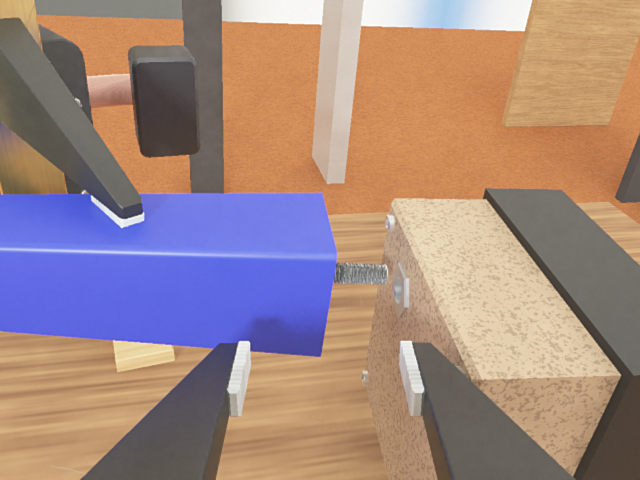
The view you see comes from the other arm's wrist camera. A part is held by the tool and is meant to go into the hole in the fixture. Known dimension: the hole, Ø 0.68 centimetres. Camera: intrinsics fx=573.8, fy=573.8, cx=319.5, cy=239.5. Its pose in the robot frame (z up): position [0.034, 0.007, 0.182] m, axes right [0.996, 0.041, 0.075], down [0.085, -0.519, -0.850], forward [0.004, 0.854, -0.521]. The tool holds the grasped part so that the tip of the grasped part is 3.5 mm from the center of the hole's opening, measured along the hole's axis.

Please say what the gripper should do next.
Swing the part's back end 2° down in the image, pivoting on its tip. Shift the part 4 mm down in the image. Then guide it straight in.

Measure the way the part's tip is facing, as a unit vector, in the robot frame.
[0.99, 0.15, -0.05]

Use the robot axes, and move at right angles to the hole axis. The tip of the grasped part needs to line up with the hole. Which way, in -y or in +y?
-y

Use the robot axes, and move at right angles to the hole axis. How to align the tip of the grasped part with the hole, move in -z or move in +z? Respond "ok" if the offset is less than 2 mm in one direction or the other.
-z

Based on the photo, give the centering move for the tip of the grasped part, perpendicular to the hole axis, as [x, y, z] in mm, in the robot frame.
[0.4, -2.3, -3.5]

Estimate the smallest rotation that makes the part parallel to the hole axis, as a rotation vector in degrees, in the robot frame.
[0, -3, 0]
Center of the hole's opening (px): (397, 290)
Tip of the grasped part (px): (385, 274)
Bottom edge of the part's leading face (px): (384, 285)
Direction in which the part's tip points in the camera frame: [0.99, 0.04, 0.16]
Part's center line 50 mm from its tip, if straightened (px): (199, 275)
